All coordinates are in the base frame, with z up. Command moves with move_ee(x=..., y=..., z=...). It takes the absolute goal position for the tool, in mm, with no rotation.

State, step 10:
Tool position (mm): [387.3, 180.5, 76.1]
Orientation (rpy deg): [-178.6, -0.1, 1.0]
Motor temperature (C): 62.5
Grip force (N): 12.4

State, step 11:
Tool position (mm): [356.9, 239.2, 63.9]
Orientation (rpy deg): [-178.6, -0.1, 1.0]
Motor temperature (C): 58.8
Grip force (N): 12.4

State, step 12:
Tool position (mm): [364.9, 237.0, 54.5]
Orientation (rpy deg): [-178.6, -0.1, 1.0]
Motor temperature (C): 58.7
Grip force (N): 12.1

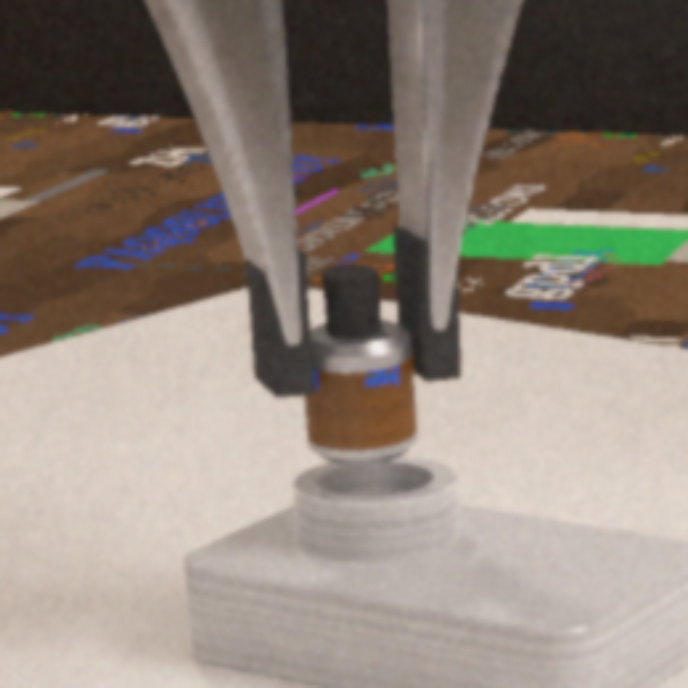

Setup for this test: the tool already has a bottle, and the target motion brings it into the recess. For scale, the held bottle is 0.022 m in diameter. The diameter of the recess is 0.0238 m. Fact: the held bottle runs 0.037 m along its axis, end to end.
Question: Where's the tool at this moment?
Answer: [364.9, 237.0, 54.5]
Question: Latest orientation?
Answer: [-178.6, -0.1, 1.0]
